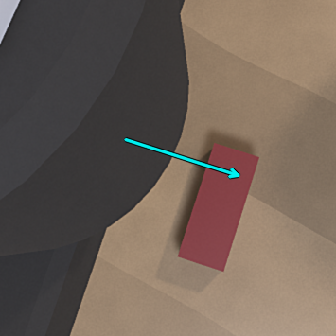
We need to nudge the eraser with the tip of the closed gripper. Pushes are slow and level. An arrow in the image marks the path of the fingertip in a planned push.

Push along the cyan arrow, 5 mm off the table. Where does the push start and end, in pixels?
From (125, 139) to (237, 175)

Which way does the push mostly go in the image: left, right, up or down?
right

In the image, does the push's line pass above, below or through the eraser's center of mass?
Above it

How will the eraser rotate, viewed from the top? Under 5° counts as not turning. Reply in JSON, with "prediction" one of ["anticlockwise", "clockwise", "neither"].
{"prediction": "clockwise"}
